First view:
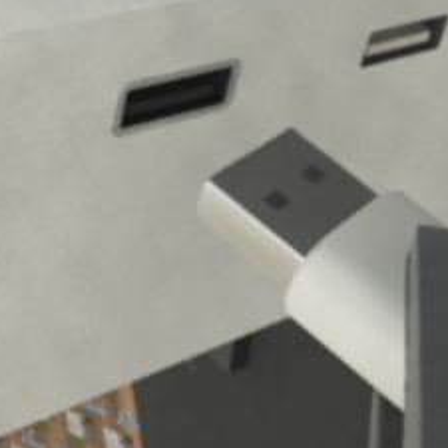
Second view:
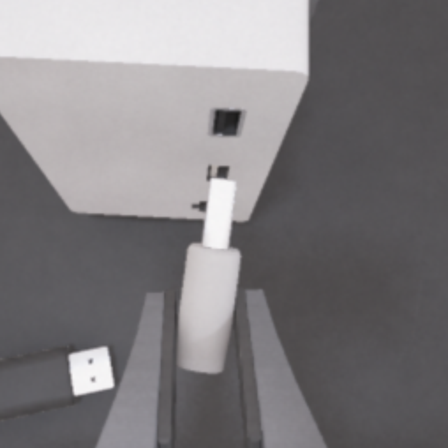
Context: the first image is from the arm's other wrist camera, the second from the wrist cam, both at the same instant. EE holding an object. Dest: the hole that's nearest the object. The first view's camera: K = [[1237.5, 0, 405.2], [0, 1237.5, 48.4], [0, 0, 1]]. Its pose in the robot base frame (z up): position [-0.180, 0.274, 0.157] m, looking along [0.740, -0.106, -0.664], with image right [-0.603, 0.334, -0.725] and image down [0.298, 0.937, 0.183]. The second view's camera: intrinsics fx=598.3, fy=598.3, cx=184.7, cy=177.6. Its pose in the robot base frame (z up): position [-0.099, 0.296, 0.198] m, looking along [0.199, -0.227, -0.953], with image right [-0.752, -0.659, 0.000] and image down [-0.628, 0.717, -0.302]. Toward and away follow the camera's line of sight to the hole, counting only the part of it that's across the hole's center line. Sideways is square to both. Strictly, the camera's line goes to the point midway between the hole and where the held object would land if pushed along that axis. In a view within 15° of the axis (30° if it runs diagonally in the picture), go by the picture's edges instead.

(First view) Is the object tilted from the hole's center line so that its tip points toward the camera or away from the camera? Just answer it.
Toward

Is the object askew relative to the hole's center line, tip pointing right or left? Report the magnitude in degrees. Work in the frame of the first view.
Left, 7°

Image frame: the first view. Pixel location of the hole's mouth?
[177, 96]

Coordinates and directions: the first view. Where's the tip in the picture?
[243, 167]

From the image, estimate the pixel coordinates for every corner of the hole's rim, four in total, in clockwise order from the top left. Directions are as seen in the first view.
[126, 90], [234, 64], [224, 102], [118, 130]

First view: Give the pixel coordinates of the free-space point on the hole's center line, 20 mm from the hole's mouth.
[298, 226]

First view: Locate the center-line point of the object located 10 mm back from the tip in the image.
[324, 232]

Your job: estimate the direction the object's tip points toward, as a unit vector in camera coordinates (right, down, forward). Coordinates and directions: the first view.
[-0.77, -0.56, 0.31]

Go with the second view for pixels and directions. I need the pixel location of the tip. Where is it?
[224, 181]

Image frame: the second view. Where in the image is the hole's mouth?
[226, 123]

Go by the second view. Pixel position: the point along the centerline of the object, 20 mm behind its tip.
[209, 291]

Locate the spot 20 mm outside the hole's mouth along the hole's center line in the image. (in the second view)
[222, 227]

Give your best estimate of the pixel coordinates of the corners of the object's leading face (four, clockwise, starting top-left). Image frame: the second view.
[210, 177], [237, 181], [235, 184], [212, 181]

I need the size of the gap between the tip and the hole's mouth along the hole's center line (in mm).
11.4 mm

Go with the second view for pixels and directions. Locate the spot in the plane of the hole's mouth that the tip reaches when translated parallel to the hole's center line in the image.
[226, 123]

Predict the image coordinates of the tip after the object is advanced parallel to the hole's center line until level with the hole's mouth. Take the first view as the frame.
[177, 96]
